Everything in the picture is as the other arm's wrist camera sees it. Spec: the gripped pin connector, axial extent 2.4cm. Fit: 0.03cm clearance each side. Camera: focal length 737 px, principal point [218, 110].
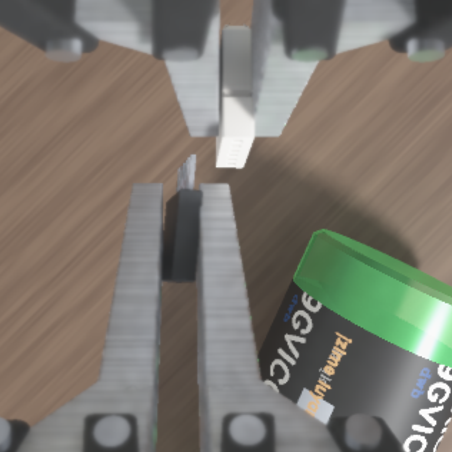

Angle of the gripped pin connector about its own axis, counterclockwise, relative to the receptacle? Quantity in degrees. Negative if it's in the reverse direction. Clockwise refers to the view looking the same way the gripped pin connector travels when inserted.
-8

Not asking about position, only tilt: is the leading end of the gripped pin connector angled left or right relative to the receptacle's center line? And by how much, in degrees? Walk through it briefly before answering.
Leading end at [186, 162]
20 mm back along its center line: [177, 259]
If it were straight, that would be at [185, 259]
The difference has a component of 8.3 px left
At about 4.98 px/mm, that's 8.3 / 4.98 = 1.7 mm
Its back end leans asin(1.7 / 20) = 5° that way, so its leading end points right
Final answer: right, 5 deg

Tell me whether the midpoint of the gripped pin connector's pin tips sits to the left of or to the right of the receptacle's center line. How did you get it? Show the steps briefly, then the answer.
Leading end at [186, 162], receptacle at [233, 153]
Gap along the axis ≈ 1.0 mm
Pushed straight in, it lands at [186, 157]
Its miss has a component of 46.9 px left
Scale that way ≈ 4.83 px/mm
Offset = 46.9 / 4.83 = 9.7 mm
Final answer: left

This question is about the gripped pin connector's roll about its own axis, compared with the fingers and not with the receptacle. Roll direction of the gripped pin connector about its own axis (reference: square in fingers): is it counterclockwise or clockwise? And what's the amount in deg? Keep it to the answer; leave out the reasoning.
clockwise, 8 deg

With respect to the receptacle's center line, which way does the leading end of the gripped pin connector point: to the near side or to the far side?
near side

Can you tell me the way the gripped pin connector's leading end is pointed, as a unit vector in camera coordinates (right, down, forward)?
[0.08, -0.97, 0.25]
